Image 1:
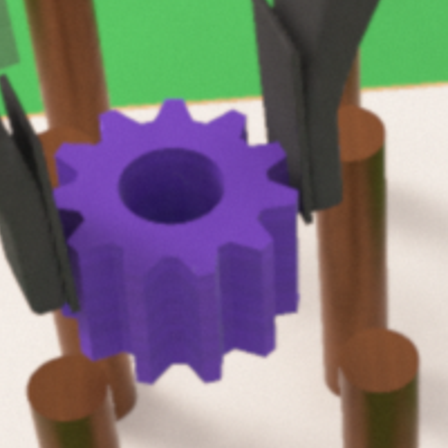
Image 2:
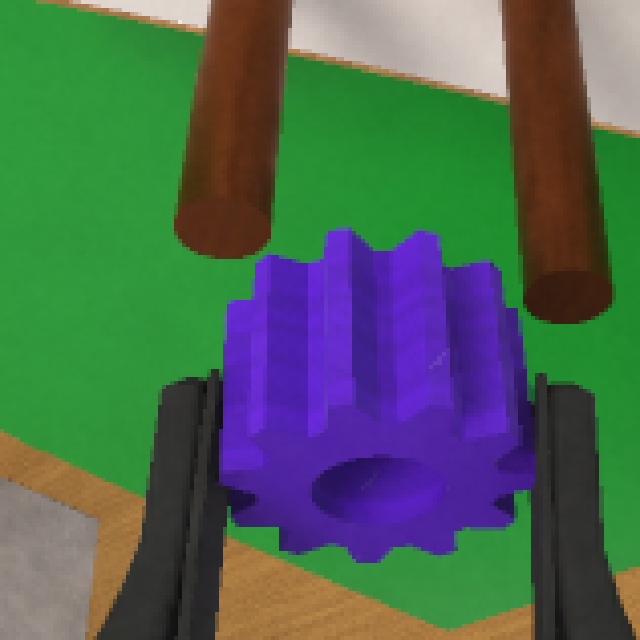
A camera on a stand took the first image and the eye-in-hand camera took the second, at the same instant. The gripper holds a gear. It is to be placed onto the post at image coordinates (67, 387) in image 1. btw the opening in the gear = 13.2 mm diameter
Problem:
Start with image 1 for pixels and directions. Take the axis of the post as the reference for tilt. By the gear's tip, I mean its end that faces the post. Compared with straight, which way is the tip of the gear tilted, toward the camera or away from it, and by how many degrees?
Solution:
Toward the camera, 2°
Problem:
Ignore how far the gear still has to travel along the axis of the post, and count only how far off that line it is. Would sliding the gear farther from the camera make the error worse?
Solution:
Yes
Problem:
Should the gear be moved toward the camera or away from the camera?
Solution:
toward the camera
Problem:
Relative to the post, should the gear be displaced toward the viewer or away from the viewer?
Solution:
Toward the viewer
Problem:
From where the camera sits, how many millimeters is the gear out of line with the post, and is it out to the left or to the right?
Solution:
16.6 mm, to the right
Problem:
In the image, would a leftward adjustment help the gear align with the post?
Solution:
Yes
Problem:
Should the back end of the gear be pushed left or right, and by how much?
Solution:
Left, 2°
